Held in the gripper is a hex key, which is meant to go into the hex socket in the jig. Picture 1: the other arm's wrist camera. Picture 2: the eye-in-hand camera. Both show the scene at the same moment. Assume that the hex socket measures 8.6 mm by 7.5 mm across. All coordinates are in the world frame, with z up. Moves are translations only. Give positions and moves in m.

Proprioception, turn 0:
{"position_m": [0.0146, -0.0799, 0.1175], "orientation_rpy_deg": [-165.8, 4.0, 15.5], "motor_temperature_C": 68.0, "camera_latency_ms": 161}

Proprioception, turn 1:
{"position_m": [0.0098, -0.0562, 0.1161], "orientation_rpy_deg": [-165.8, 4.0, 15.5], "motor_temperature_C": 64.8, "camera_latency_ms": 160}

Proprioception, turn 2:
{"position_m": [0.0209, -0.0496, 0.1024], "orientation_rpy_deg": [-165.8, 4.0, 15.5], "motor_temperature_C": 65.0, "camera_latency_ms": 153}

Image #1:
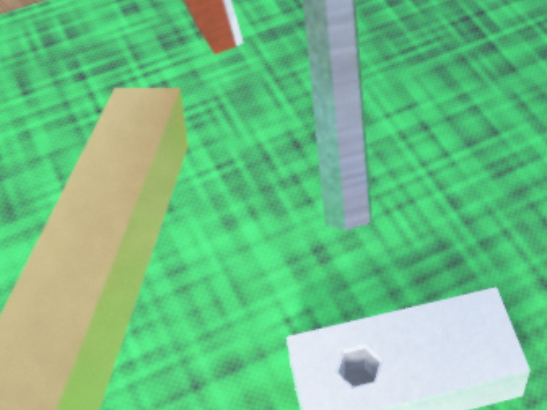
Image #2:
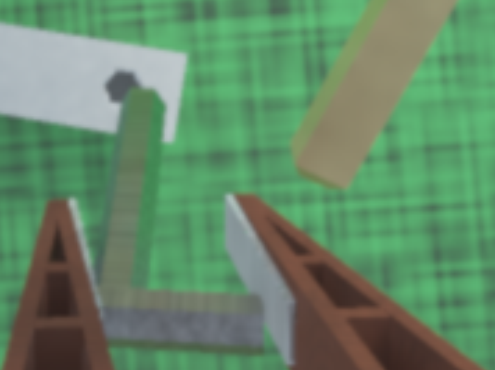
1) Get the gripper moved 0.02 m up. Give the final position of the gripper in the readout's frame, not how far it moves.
[0.0209, -0.0496, 0.1224]
